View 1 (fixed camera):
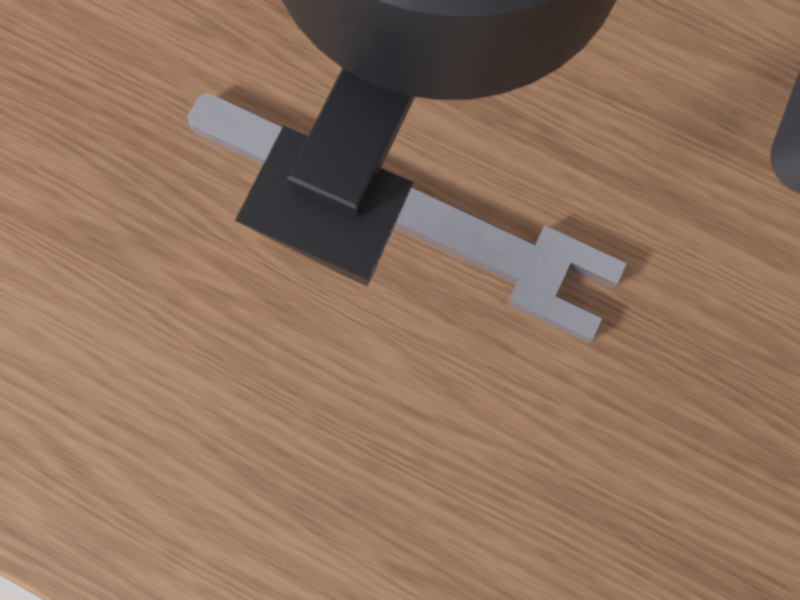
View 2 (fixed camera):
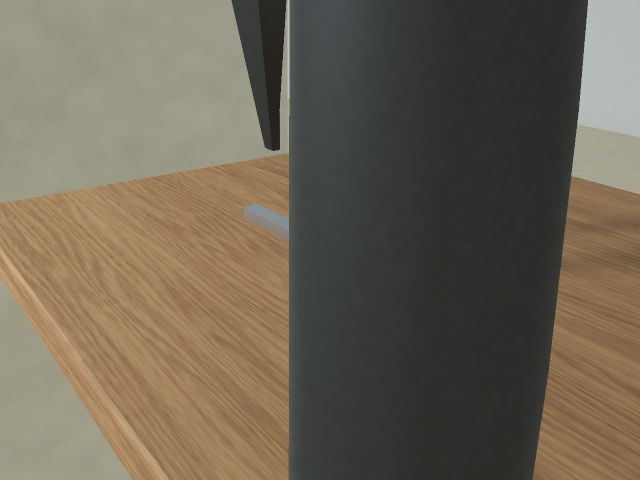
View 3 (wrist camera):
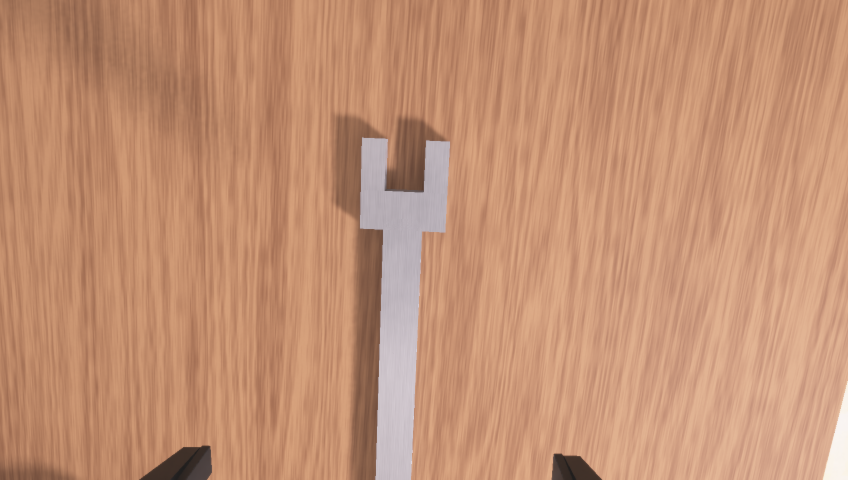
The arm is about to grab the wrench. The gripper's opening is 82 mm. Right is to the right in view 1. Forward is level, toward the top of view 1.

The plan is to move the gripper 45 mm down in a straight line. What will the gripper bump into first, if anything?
Nothing
